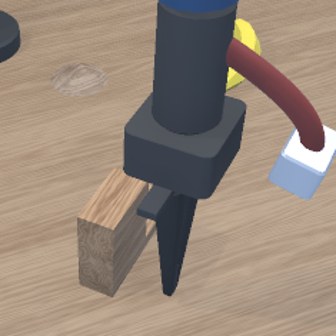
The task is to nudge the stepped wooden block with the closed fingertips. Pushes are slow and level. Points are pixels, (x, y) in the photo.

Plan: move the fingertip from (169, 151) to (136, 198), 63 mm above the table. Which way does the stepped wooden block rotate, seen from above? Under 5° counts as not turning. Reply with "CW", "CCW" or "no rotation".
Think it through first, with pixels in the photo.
In the photo, it goes mostly down.
The center of mass is at (120, 227). Projected to the push's height, it's at (121, 194).
The push's line passes right of the center of mass.
Pushing down, right of the center of mass, turns it clockwise.
Answer: CW
